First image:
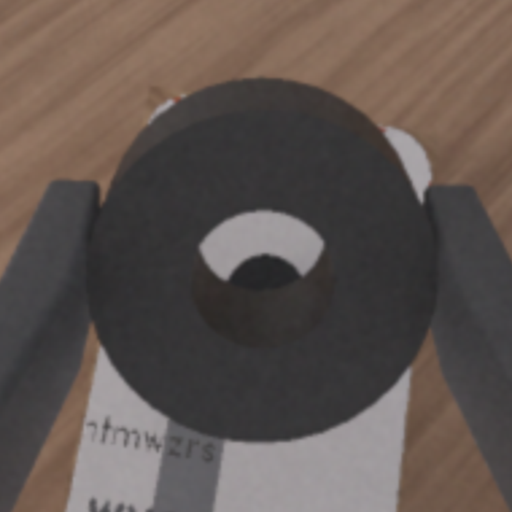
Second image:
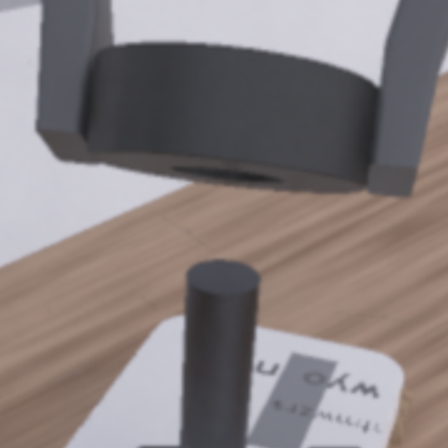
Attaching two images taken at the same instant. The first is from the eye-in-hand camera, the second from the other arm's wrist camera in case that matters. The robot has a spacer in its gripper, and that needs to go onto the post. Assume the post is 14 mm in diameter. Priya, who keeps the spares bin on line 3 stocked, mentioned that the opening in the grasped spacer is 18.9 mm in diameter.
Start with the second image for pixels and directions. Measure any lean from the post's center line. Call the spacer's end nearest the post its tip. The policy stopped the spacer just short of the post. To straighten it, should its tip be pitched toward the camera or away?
Its tip should be pitched away from the camera.
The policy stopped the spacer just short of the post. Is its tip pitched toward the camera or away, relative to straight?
Its tip is pitched toward the camera.
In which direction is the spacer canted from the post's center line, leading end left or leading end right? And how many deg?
2 degrees left
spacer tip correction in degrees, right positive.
2
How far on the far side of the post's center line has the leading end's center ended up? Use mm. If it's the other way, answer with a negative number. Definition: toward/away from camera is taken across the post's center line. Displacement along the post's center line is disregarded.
-9.4
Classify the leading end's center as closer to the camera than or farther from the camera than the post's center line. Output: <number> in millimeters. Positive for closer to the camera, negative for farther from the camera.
9.4
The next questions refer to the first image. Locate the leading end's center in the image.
(261, 229)
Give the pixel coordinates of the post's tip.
(265, 297)
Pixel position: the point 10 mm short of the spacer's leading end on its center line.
(262, 260)
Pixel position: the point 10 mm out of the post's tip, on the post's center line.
(266, 297)
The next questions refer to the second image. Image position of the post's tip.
(223, 276)
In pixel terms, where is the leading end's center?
(227, 175)
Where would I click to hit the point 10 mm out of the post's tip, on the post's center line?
(226, 226)
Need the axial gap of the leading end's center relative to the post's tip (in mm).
23.5
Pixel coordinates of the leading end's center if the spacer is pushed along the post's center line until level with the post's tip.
(220, 300)
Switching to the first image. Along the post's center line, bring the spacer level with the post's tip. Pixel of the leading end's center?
(260, 238)
